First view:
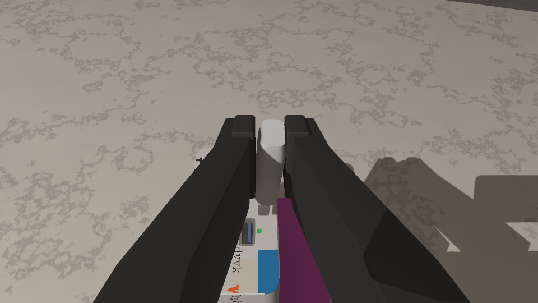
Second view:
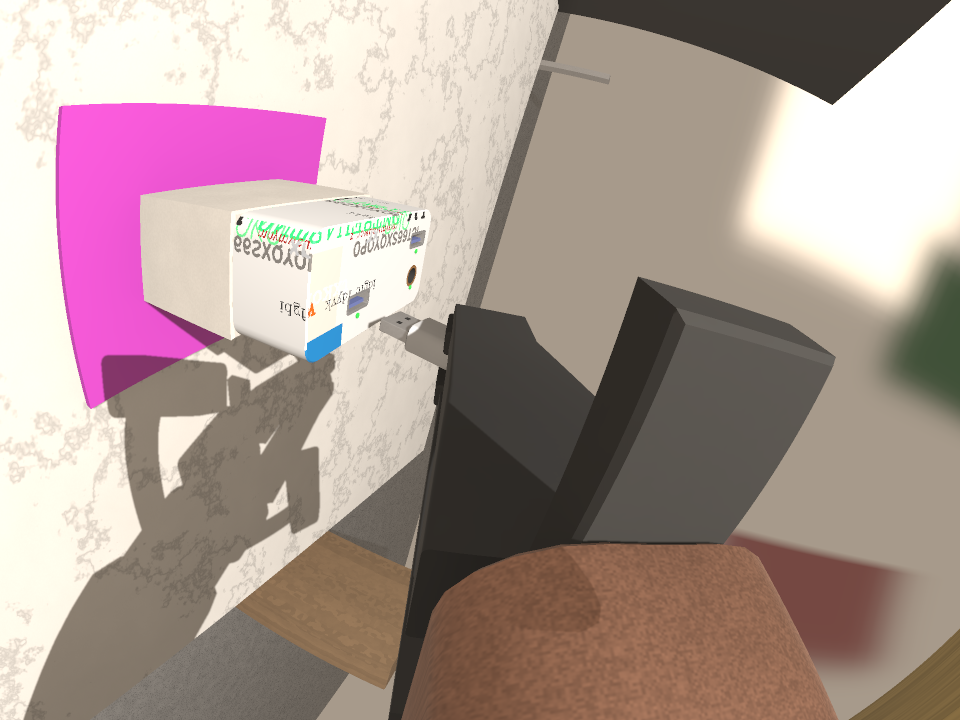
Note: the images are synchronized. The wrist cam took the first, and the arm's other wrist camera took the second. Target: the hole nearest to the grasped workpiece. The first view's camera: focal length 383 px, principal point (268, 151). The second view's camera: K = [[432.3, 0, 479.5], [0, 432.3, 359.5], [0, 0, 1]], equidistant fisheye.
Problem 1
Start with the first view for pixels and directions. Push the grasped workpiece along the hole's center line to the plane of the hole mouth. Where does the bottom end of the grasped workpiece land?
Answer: (263, 215)

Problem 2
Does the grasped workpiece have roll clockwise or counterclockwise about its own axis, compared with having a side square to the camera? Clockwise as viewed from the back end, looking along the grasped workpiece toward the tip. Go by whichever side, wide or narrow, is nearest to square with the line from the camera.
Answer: Counterclockwise

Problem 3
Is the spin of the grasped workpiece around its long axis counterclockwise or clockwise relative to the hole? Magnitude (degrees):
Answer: 0.0°

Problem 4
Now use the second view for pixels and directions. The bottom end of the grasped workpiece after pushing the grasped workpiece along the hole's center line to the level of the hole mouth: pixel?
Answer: (369, 313)

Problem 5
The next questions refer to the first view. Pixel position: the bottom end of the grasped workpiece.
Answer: (263, 203)

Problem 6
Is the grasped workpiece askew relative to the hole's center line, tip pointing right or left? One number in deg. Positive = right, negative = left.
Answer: -3.4

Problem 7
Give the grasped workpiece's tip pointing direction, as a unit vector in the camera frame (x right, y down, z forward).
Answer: [-0.08, 0.60, 0.79]

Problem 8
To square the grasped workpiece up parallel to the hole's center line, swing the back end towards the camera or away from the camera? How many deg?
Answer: Away, 7.8°

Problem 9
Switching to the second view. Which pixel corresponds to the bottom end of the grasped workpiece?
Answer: (389, 320)

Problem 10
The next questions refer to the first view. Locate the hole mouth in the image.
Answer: (247, 231)

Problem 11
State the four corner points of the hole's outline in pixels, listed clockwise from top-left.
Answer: (242, 220), (252, 220), (252, 243), (241, 243)

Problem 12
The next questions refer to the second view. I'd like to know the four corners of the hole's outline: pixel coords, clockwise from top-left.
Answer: (349, 299), (368, 290), (366, 303), (348, 312)

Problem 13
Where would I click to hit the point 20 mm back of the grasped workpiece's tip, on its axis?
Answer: (436, 342)

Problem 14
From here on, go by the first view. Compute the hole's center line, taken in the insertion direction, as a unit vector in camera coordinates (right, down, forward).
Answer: [-0.01, 0.71, 0.71]

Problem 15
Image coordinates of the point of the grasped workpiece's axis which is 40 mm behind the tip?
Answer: (270, 149)

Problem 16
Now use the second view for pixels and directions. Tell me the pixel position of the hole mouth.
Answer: (358, 301)

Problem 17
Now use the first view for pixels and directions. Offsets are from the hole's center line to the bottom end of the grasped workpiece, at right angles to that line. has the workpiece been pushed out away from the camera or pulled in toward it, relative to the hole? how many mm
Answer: pushed out away from the camera, 8.6 mm

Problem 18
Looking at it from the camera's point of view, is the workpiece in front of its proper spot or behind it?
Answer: behind

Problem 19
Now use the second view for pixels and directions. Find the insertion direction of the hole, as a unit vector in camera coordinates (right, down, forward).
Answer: [-0.94, -0.31, 0.17]

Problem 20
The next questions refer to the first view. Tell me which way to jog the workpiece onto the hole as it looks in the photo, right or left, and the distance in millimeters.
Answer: Left, 7.4 millimeters

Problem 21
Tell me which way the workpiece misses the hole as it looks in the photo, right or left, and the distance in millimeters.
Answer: Right, 7.4 millimeters
